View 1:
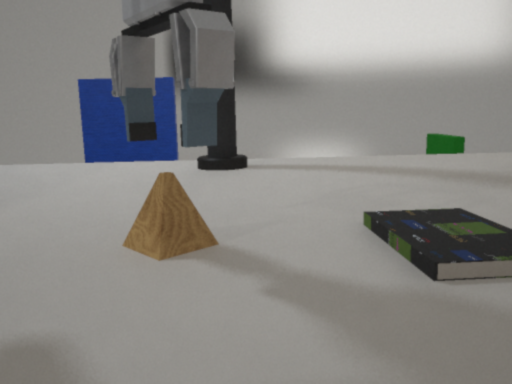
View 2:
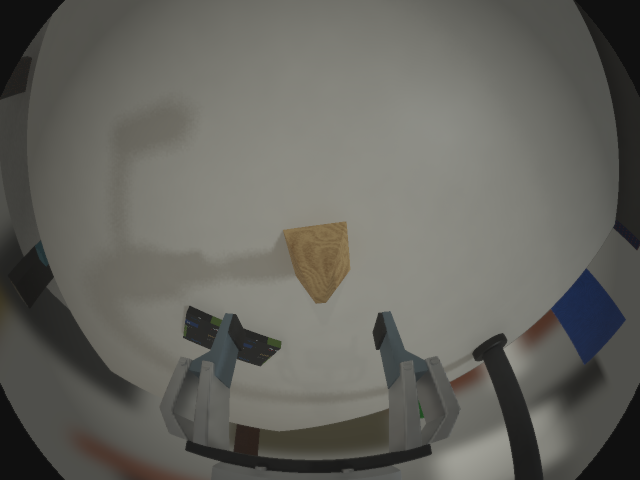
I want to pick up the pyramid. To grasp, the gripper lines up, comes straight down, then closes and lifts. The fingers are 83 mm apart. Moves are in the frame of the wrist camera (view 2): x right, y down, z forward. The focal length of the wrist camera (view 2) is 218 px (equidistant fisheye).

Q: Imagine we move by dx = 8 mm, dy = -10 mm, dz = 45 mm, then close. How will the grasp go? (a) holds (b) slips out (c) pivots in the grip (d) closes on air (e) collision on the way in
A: a
